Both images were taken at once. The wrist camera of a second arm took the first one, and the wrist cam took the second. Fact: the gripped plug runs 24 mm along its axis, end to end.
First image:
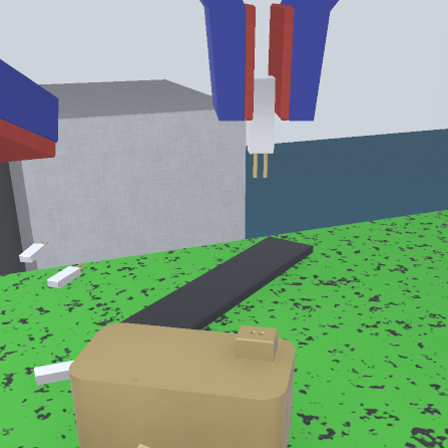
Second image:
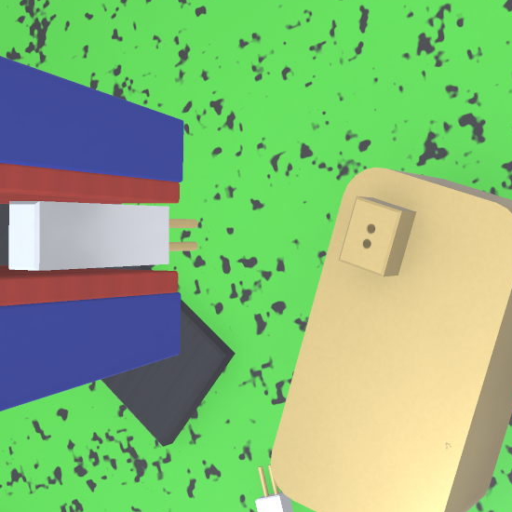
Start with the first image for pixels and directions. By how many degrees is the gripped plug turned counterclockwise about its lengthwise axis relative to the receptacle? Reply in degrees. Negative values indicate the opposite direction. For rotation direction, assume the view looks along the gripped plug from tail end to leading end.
16.6

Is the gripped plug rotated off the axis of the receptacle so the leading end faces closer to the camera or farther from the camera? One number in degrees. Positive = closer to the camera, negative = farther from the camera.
0.4
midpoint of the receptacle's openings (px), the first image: [256, 333]
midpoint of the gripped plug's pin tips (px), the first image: [260, 177]
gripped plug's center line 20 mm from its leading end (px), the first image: [261, 93]
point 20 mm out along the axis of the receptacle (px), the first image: [258, 267]
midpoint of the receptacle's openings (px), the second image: [368, 236]
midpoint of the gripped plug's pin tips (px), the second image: [194, 234]
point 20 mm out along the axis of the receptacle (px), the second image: [305, 235]
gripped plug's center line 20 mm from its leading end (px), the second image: [55, 235]
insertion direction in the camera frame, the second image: [0.36, 0.00, 0.93]
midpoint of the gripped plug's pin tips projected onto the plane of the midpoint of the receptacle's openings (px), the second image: [368, 236]
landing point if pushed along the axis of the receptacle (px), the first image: [256, 333]

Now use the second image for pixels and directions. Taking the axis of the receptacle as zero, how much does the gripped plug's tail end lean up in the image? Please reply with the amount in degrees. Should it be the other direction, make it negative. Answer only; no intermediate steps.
-0.5
